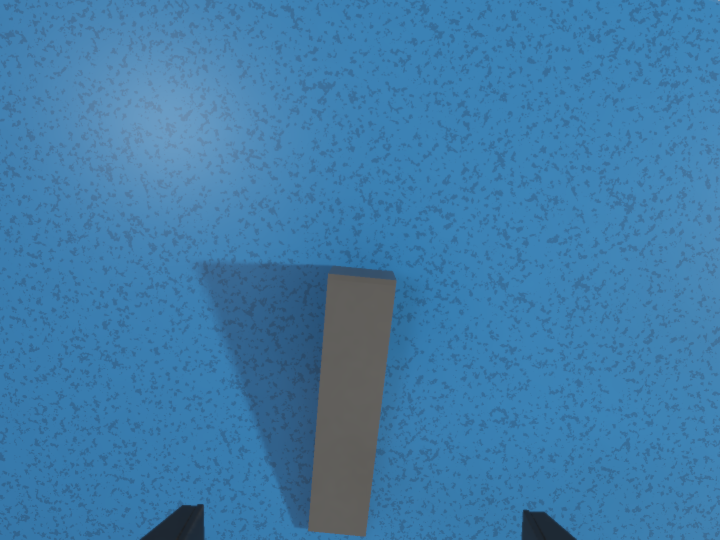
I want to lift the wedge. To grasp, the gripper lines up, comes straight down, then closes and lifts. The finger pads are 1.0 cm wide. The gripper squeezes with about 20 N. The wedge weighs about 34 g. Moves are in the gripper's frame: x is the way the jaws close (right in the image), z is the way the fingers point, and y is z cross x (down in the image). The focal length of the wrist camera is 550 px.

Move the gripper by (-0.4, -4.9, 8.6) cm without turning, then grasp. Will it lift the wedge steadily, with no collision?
Yes.

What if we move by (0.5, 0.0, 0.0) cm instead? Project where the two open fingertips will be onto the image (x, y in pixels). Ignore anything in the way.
(226, 522) and (543, 528)
